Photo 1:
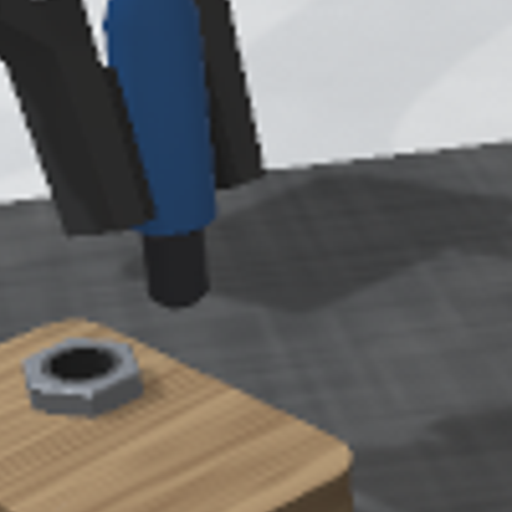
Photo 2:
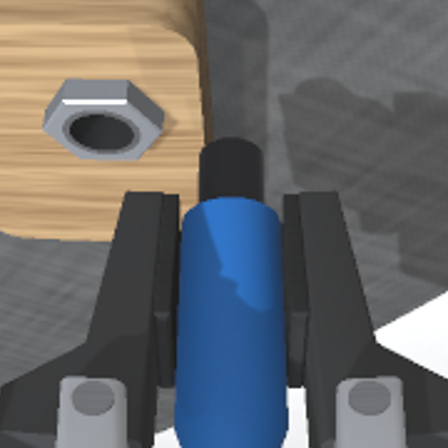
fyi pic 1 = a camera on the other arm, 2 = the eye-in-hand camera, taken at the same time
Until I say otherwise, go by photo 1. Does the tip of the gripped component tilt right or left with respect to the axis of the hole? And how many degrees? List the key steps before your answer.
Tip at [179, 299]
30 mm back along its center line: [161, 120]
If it were straight, that would be at [168, 123]
The difference has a component of 7.2 px left
At about 6.56 px/mm, that's 7.2 / 6.56 = 1.1 mm
Its rear end leans asin(1.1 / 30) = 2° that way, so its tip points right
=> 2 deg right
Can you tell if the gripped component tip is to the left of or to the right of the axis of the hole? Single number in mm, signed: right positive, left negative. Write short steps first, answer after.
Tip at [179, 299], hole at [81, 364]
Gap along the axis ≈ 3.2 mm
Pushed straight in, it lands at [180, 318]
Its miss has a component of 102.6 px right
Scale that way ≈ 6.35 px/mm
Offset = 102.6 / 6.35 = 16.2 mm
=> 16.2
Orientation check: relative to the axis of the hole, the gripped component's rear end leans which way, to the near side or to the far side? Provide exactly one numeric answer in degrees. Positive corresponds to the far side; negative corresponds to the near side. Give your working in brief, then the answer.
If it were straight, the gripped component would be seen about 63° from end-on
It's seen about 67° from end-on
Its rear end leans 67 - 63 = 4° to the far side, so its tip points to the near side
=> 4
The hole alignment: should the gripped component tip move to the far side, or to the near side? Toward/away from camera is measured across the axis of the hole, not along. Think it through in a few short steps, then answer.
Photo 1: tip at [179, 299], hole at [81, 364]
Photo 2: tip at [231, 150], hole at [101, 133]
Let g be the gap along the axis, d the offset away from photo 1's camera, and s the offset to the right in photo 1
s ≈ 16.1 mm
In photo 1 it looks 8.8 mm out along the axis: 0.88 g + 0.47 d - 0.01 s = 8.8
In photo 2 it looks 0.3 mm out along the axis: 0.83 g - 0.49 d + 0.25 s = 0.3
Solving: g = 3.2 mm, d = 13.0 mm
=> Near side
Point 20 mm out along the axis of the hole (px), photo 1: [70, 247]
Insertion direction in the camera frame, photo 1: [0.08, 0.87, 0.49]
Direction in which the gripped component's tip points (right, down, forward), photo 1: [0.12, 0.89, 0.43]
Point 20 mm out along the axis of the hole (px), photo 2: [88, 242]
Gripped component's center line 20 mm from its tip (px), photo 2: [231, 259]
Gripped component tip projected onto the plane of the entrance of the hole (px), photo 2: [231, 133]
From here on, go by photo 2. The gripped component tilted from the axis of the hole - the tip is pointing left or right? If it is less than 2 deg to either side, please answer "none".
none
